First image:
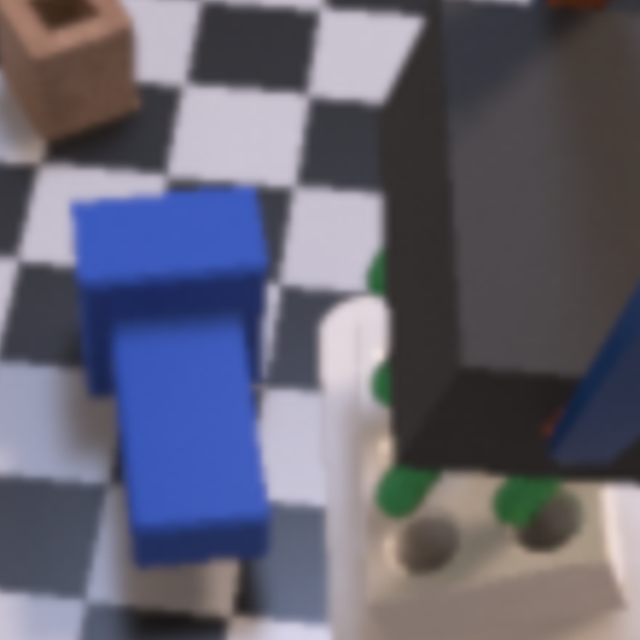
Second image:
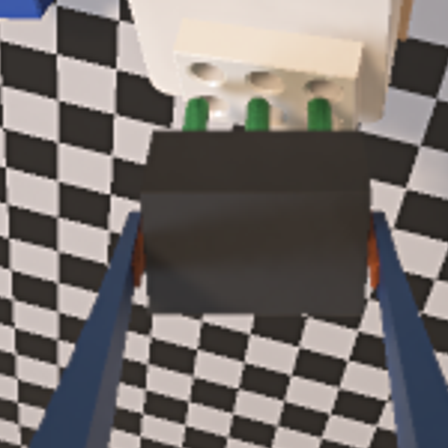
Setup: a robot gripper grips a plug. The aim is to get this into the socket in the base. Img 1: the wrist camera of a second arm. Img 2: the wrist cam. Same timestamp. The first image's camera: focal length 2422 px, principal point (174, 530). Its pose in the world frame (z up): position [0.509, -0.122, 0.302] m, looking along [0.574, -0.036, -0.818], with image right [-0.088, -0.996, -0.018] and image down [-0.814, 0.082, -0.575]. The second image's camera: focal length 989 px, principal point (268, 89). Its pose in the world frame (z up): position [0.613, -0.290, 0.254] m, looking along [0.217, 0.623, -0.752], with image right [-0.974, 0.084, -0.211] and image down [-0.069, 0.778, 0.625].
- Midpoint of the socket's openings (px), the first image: (475, 435)
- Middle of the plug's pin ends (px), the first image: (449, 392)
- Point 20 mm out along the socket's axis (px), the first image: (430, 315)
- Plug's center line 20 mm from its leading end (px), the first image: (513, 298)
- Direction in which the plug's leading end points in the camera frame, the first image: [-0.19, 0.38, 0.90]
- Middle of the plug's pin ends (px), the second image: (258, 133)
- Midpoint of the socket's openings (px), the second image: (266, 99)
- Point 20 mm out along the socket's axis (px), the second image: (245, 185)
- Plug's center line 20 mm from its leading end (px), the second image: (257, 188)
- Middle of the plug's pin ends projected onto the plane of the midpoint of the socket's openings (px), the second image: (266, 101)
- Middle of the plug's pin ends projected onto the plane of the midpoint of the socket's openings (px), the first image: (466, 436)
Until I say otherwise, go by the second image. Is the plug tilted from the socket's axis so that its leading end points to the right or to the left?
Left
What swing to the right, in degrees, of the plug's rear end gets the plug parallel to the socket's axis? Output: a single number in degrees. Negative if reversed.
-6
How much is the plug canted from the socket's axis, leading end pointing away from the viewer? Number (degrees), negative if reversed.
31
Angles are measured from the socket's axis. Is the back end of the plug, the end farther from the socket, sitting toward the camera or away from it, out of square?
Toward the camera
